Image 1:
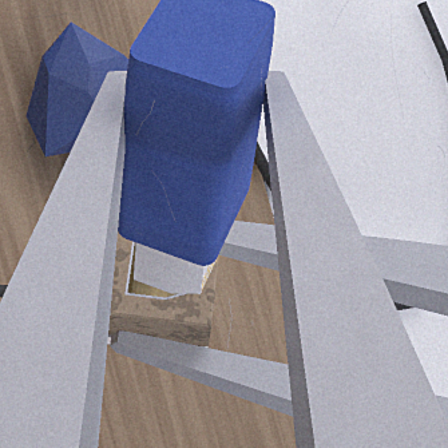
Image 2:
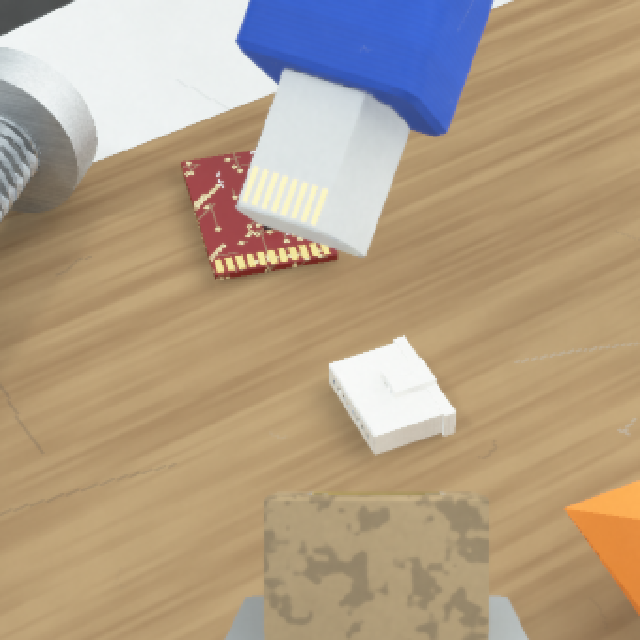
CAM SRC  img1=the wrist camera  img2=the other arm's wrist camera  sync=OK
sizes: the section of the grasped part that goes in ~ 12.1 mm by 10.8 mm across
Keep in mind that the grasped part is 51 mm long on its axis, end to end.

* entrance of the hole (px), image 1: (163, 262)
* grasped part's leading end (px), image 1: (178, 263)
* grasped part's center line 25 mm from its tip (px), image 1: (189, 161)
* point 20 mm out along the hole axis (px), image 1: (164, 226)
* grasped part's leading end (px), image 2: (293, 229)
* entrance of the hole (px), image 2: (376, 493)
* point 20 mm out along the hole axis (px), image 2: (376, 293)
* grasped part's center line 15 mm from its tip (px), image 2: (345, 82)
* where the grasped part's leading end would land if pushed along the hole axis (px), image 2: (294, 494)
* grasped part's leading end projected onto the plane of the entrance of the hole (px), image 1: (176, 307)
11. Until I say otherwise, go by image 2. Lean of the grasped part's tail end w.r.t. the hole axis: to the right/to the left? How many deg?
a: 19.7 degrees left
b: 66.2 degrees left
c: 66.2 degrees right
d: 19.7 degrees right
d
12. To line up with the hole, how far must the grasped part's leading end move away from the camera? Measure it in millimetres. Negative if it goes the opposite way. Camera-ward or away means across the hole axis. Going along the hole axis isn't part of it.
3.2
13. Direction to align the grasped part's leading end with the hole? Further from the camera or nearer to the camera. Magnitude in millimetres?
further, 3.2 mm
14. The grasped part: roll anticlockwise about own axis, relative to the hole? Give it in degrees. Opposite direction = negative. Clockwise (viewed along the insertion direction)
-15.5
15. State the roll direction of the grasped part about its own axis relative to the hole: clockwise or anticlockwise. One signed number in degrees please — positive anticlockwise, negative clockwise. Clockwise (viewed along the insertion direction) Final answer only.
-15.5
